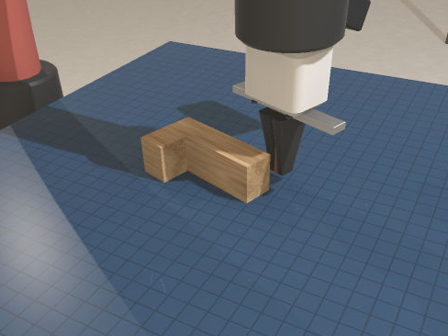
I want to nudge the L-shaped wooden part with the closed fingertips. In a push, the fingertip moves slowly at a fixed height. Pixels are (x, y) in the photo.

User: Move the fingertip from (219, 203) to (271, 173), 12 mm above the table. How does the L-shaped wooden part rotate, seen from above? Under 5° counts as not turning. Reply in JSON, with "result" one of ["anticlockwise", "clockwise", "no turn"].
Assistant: {"result": "anticlockwise"}
